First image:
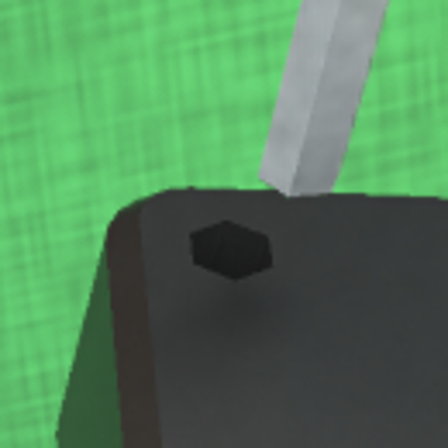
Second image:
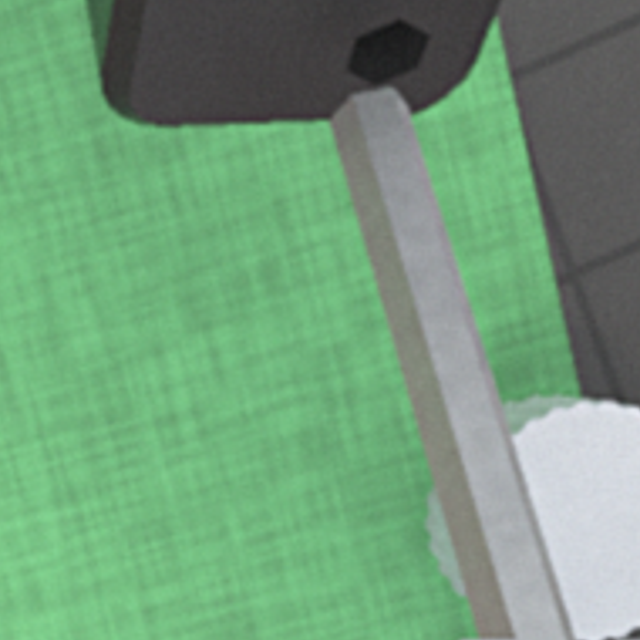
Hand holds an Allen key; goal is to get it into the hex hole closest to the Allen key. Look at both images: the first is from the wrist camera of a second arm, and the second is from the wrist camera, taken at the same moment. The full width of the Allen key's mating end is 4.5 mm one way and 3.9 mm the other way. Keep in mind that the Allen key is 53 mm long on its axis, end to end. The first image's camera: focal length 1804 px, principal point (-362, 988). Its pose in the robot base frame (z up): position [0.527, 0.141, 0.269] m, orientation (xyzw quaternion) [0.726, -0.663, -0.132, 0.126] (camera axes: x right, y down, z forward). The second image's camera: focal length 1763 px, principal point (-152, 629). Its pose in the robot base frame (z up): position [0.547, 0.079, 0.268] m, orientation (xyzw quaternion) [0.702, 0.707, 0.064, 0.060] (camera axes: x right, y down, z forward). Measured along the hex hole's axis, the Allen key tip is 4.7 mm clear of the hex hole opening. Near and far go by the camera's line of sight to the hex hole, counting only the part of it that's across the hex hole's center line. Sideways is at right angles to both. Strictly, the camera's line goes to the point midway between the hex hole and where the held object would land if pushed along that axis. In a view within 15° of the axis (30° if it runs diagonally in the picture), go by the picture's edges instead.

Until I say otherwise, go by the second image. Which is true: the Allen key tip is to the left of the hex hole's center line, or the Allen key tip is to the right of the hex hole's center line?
Left
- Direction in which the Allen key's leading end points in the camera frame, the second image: [-0.11, -0.90, 0.43]
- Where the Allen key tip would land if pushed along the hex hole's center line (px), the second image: (350, 52)
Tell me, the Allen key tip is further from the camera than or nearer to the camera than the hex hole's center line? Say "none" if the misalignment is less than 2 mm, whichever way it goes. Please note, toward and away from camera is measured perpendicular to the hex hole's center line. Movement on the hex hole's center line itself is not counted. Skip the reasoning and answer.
none
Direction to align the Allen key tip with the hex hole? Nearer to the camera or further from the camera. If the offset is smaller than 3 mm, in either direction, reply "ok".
ok
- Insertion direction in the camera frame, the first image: [0.01, 0.49, 0.87]
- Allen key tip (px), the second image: (367, 110)
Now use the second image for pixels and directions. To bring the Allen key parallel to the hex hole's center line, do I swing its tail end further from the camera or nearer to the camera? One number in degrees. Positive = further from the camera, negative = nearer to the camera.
-5
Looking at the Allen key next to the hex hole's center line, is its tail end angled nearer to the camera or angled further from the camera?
Further
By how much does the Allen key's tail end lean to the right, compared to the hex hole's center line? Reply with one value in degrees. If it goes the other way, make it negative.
1
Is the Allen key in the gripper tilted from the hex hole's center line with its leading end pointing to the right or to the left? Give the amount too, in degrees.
Left, 1°
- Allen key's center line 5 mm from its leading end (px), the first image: (323, 86)
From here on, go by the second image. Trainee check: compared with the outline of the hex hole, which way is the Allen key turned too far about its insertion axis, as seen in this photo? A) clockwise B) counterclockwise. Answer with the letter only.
A
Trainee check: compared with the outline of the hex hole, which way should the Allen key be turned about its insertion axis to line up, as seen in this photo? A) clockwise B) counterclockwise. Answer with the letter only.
B
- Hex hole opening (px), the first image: (231, 250)
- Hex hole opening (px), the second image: (387, 53)
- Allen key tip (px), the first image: (298, 178)
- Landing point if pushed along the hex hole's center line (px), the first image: (271, 253)
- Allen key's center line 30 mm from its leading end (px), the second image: (508, 575)
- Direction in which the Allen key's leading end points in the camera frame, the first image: [0.06, 0.56, 0.83]
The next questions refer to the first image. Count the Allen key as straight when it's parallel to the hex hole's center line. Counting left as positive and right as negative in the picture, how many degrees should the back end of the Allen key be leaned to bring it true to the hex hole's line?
-4°
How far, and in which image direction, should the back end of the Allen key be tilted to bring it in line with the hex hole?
4° to the right
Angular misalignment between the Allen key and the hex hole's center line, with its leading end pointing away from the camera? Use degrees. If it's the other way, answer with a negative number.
-3
